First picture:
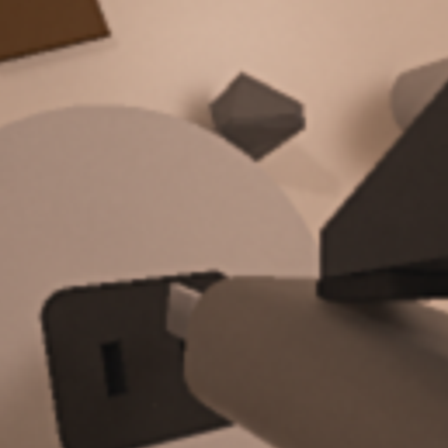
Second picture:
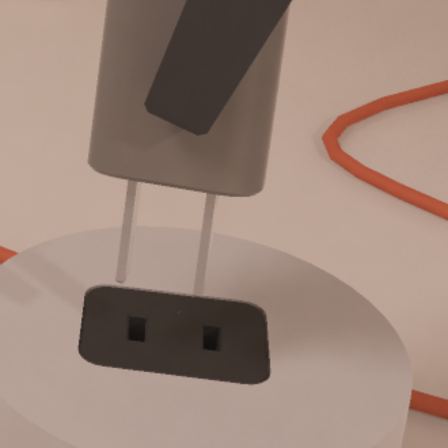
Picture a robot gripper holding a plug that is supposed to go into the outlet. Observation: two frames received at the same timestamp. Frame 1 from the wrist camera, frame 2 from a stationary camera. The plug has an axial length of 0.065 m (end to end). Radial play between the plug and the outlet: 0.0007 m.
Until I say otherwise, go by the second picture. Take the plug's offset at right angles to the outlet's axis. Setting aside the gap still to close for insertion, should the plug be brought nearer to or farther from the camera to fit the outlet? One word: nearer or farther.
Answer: farther
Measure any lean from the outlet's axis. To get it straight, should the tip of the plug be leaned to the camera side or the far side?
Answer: Lean it 14° to the far side.
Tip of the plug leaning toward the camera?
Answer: Yes
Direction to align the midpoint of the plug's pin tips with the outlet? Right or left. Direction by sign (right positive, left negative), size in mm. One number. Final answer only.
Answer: 3
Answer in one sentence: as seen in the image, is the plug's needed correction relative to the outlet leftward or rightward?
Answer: Its needed correction is rightward.
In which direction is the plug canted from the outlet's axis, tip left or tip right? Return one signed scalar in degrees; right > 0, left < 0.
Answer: -1
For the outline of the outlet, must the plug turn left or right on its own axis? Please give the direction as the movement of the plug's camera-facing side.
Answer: Right
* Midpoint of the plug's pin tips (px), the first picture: (212, 307)
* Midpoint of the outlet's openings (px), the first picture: (154, 362)
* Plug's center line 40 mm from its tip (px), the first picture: (393, 390)
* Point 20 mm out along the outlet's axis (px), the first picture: (220, 367)
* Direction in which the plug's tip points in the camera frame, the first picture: [-0.63, -0.26, 0.73]
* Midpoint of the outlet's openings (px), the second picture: (174, 331)
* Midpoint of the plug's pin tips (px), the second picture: (160, 285)
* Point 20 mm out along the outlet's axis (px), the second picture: (186, 231)
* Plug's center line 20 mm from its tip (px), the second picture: (176, 168)
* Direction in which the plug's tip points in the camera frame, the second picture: [-0.10, 0.98, 0.18]
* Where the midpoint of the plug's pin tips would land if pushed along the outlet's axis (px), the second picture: (152, 355)
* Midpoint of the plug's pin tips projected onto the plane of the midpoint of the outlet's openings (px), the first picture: (168, 308)
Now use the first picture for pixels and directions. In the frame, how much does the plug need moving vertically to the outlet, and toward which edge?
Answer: 8 mm, toward the bottom edge
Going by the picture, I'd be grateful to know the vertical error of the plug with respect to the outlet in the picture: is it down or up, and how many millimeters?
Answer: Up, 8 mm
